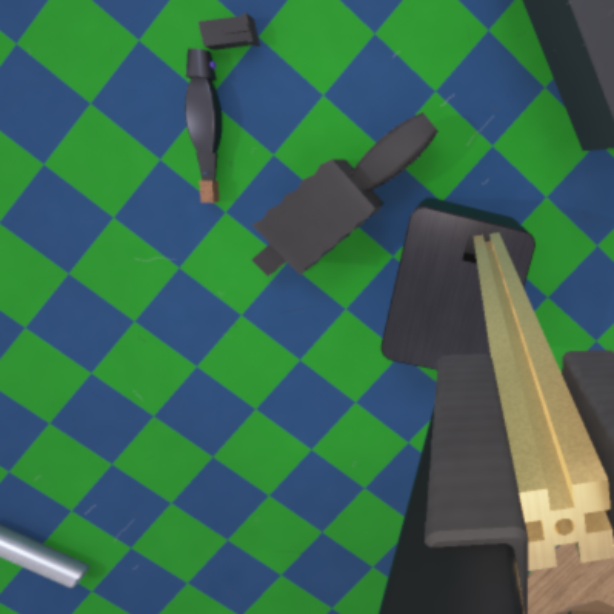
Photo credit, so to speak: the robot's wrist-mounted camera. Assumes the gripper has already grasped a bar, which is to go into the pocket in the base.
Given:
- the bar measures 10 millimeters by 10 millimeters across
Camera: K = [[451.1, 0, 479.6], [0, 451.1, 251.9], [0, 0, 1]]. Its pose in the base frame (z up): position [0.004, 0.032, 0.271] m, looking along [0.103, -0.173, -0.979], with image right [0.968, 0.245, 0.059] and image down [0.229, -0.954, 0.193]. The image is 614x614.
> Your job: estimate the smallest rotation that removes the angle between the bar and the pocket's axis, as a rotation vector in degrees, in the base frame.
[-3, 0, 0]

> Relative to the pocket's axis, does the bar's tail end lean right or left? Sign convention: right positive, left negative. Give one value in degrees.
-1

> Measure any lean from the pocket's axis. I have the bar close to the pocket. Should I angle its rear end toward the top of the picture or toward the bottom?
Top

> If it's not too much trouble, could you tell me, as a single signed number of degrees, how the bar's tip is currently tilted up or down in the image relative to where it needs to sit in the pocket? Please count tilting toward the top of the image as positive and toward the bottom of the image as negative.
+2°

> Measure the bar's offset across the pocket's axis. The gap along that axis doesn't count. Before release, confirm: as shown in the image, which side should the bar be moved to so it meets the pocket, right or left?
Left

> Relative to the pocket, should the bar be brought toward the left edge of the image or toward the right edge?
It should be brought toward the left edge.

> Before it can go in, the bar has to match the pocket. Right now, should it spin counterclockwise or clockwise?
clockwise

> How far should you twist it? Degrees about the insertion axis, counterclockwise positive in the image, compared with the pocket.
-22

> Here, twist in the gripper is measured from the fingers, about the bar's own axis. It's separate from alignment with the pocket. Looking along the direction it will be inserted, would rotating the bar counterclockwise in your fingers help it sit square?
No

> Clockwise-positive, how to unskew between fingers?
+8°

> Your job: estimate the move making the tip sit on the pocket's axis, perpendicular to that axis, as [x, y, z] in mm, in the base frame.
[-2.3, -4.3, 0.0]

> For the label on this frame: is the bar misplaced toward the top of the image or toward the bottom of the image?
Top

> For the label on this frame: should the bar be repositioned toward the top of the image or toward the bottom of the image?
Bottom

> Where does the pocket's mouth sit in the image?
(477, 250)

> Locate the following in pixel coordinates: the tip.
(487, 246)

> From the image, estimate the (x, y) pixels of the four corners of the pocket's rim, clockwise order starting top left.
(468, 234), (494, 241), (487, 266), (461, 260)

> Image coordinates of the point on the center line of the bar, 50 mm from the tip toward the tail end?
(498, 286)

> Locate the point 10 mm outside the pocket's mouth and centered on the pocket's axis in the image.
(479, 255)

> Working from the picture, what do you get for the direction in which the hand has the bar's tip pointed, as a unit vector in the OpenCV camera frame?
[-0.04, -0.23, 0.97]

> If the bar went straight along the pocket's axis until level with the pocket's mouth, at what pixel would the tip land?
(485, 242)
